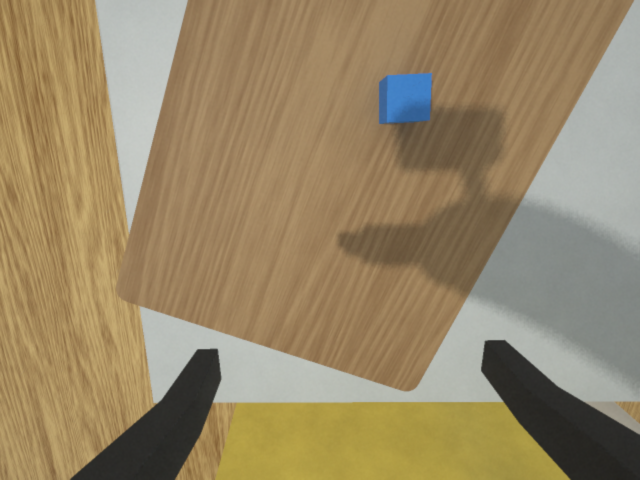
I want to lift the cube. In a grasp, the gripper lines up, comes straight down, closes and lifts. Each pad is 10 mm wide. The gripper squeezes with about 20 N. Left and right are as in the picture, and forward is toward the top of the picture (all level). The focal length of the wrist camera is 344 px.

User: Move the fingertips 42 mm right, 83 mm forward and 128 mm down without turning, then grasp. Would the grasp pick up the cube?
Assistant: Yes.

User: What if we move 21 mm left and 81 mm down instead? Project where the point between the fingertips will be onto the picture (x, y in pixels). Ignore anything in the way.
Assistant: [292, 262]

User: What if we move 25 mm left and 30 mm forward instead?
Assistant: [259, 261]
